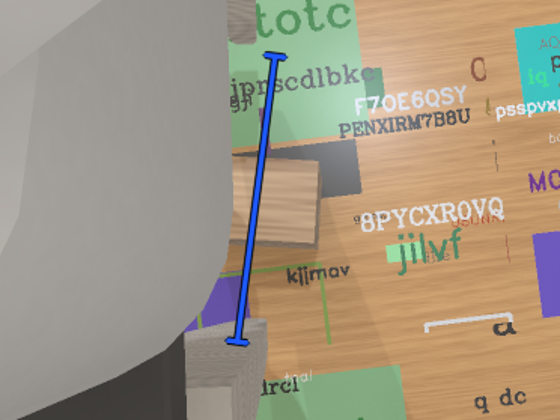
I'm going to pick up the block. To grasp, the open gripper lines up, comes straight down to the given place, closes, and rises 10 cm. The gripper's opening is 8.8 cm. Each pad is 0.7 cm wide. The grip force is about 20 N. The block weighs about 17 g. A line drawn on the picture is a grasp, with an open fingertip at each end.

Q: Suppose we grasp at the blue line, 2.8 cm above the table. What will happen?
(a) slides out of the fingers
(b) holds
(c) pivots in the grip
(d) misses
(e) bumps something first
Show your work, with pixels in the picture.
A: Open fingertips: (237, 341) and (275, 56)
Way in: clear.
The fingers overlap it by 0.4 cm from their tips.
Width at the pads: 2.4 cm
Once gripped, the pads press on it head-on.
Weight: about 17 g
Center of mass: (264, 206), 0.1 cm horizontally from the middle of where it's gripped
The pads can hold that.
Answer: b
